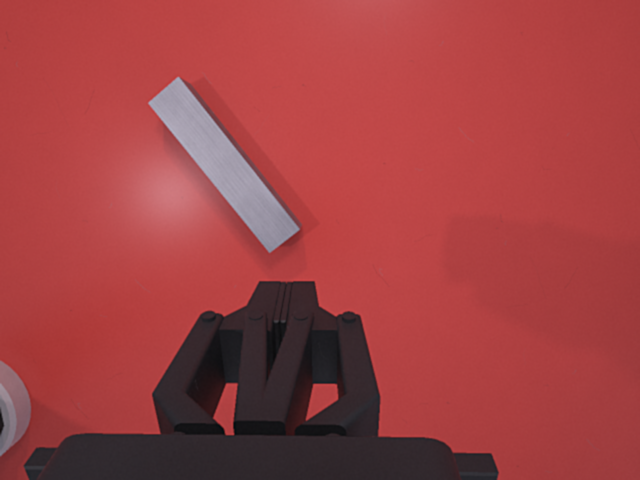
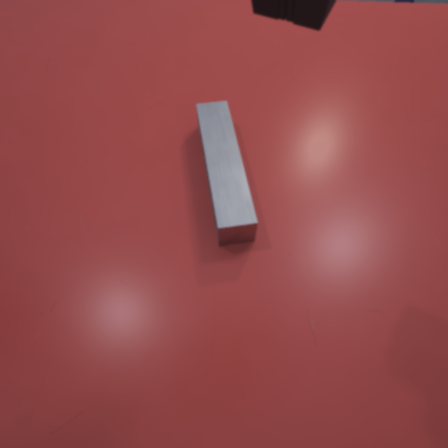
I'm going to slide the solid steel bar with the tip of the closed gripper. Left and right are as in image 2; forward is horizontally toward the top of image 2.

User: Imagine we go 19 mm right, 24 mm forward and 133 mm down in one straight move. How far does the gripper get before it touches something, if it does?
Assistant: All the way
